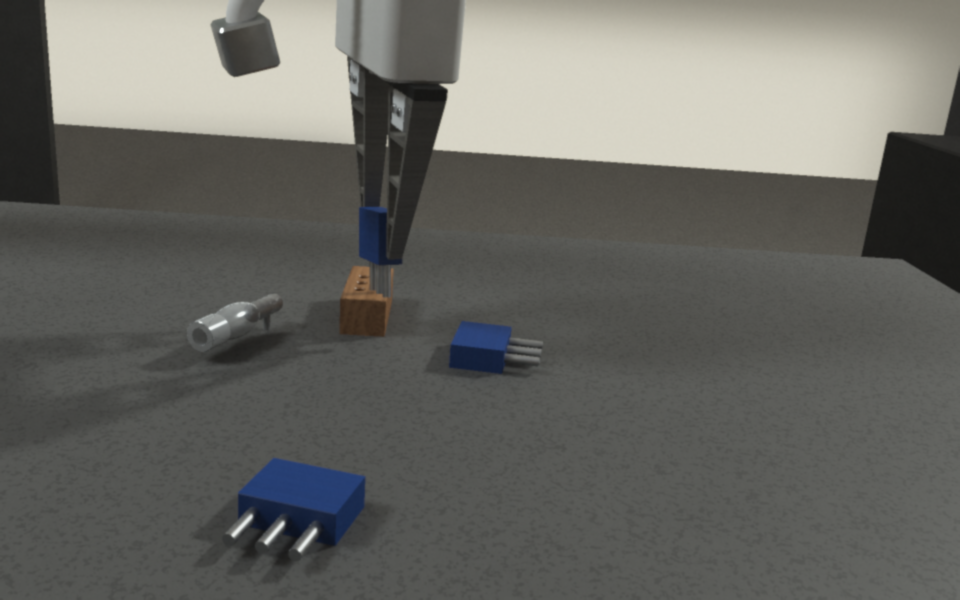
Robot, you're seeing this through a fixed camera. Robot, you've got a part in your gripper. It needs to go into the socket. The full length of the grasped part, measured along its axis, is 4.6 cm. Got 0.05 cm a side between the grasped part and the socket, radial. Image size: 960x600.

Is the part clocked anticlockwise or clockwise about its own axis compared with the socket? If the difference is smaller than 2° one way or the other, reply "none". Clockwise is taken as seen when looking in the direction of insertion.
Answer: Anticlockwise

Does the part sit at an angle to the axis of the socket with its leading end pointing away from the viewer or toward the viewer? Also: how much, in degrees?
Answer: Toward, 9°

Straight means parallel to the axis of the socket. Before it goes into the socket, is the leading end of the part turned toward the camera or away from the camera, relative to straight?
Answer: toward

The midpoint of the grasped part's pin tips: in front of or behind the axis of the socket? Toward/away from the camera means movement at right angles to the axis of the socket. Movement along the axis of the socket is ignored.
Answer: In front

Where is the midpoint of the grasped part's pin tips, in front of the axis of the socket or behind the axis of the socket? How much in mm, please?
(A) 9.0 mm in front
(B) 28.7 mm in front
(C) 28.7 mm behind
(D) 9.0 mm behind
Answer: B

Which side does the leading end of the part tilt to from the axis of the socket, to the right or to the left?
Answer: Right

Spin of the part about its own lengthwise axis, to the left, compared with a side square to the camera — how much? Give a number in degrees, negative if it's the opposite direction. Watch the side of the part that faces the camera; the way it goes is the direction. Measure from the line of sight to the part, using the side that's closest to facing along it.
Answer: -17

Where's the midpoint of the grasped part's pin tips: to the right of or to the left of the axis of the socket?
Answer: Right

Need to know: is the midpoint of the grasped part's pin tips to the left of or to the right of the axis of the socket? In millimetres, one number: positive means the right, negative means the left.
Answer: 10.4

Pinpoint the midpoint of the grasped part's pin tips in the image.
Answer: (380, 293)

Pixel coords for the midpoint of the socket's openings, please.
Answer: (361, 282)

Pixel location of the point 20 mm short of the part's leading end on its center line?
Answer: (380, 257)

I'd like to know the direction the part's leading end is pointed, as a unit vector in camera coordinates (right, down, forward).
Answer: [-0.02, 0.98, 0.17]

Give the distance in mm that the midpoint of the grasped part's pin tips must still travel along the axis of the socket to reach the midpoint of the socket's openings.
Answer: 3.5 mm

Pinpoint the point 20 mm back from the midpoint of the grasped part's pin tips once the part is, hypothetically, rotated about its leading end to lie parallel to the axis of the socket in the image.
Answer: (381, 258)

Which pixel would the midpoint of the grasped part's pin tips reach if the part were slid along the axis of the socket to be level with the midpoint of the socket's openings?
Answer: (379, 299)

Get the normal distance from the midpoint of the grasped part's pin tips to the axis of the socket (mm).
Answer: 30.5 mm
